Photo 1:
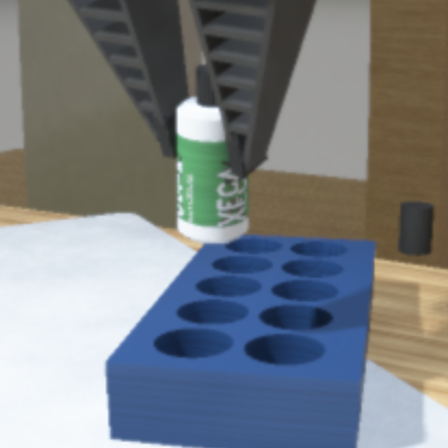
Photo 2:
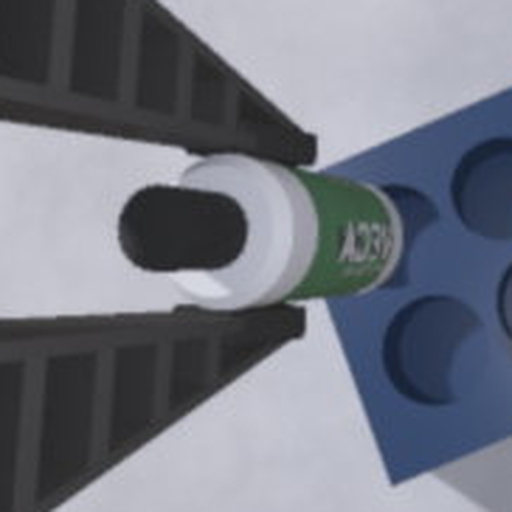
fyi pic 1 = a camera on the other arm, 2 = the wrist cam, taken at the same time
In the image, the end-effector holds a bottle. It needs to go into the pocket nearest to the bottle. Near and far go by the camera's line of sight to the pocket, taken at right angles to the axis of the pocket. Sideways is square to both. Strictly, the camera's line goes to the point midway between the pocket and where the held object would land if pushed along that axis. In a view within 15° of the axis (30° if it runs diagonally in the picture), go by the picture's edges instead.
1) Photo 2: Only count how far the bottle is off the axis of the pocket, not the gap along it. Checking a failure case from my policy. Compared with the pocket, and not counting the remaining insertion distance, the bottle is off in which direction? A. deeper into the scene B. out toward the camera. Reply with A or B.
B

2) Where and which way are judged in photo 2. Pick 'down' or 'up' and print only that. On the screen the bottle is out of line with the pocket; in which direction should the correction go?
up

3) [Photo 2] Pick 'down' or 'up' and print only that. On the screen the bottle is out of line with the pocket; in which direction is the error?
down

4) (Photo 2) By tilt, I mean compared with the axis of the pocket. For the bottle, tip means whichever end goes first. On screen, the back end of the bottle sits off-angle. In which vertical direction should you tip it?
Up

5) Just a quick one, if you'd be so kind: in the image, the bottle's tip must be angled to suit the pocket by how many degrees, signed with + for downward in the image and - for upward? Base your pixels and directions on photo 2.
+9°

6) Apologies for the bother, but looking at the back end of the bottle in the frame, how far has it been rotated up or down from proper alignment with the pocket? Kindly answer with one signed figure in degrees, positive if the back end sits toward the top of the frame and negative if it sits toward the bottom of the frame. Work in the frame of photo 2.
-9°

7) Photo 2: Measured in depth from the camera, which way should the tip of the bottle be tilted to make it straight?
Away from the camera

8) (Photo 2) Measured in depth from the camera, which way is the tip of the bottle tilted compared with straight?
Toward the camera

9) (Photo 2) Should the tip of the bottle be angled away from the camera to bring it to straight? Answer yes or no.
yes
